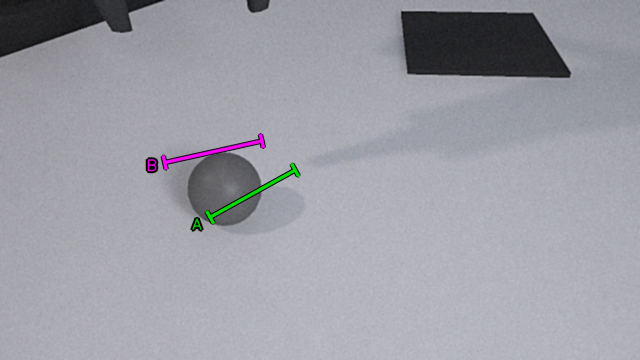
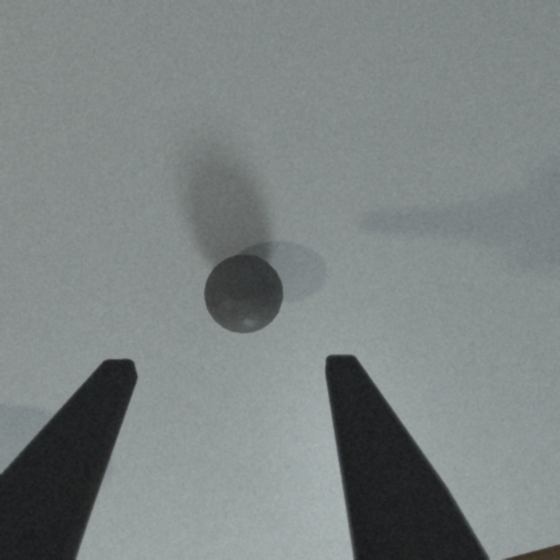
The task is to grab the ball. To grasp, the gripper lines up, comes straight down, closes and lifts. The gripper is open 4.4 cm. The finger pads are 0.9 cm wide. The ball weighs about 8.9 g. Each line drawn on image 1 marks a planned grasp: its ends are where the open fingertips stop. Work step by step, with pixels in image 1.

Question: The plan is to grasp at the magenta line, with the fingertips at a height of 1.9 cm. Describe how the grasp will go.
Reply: Open fingertips: (164, 162) and (261, 140)
Way in: clear.
Between the pads: nothing. They close 0.4 cm to the side of it.
Answer: The fingers miss it, and close on air.
